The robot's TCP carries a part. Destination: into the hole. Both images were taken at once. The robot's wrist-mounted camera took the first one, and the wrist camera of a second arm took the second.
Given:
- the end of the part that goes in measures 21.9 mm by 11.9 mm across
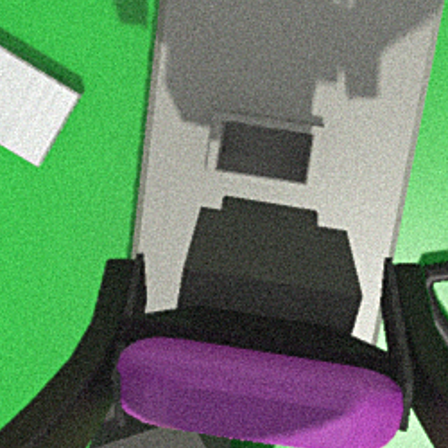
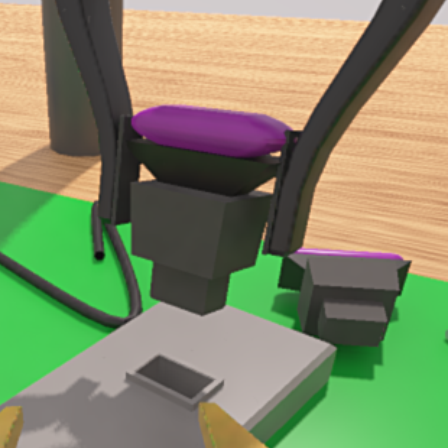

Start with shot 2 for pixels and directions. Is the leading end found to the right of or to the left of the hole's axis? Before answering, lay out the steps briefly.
Leading end at [186, 303], hole at [174, 375]
Gap along the axis ≈ 22.5 mm
Pushed straight in, it lands at [182, 360]
Its miss has a component of 7.0 px right
Scale that way ≈ 2.95 px/mm
Offset = 7.0 / 2.95 = 2.4 mm
So: right
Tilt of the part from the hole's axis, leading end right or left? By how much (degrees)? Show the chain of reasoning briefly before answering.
Leading end at [186, 303]
50 mm back along its center line: [208, 136]
If it were straight, that would be at [198, 143]
The difference has a component of 10.0 px right
At about 3.62 px/mm, that's 10.0 / 3.62 = 2.8 mm
Its rear end leans asin(2.8 / 50) = 3° that way, so its leading end points left
So: 3° left
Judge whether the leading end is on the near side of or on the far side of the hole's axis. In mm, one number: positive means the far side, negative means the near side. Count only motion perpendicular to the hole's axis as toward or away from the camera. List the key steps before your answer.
Shot 2: leading end at [186, 303], hole at [174, 375]
Shot 1: leading end at [265, 222], hole at [264, 152]
Let g be the gap along the axis, d the offset away from shot 2's camera, and s the offset to the right in shot 2
s ≈ 2.4 mm
In shot 2 it looks 23.4 mm out along the axis: 0.8 g + 0.59 d = 23.4
In shot 1 it looks 3.3 mm across the axis (right is positive): 0.59 d - 0.81 s = 3.3
Solving: g = 22.7 mm, d = 8.9 mm
So: +8.9
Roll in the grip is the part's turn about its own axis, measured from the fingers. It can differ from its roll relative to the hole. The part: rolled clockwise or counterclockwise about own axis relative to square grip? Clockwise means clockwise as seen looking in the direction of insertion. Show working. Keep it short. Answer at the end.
Across its leading end, its midline runs from [161, 294] to [212, 312]
Square in the fingers, that would run from [158, 296] to [215, 311]
So it's rolled about 10° clockwise
So: clockwise
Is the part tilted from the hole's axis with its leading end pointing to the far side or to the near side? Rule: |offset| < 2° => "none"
near side
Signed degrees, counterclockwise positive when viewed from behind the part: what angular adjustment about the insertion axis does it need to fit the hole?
+3
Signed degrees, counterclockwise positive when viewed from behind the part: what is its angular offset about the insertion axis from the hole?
-3
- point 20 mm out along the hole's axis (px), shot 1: [258, 181]
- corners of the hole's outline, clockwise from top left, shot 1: [222, 121], [313, 135], [305, 183], [215, 169]
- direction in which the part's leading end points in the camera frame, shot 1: [0.03, -0.43, 0.90]
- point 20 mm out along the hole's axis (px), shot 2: [177, 324]
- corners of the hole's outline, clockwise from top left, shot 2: [135, 371], [159, 354], [214, 379], [191, 398]
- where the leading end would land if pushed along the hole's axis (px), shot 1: [271, 186]
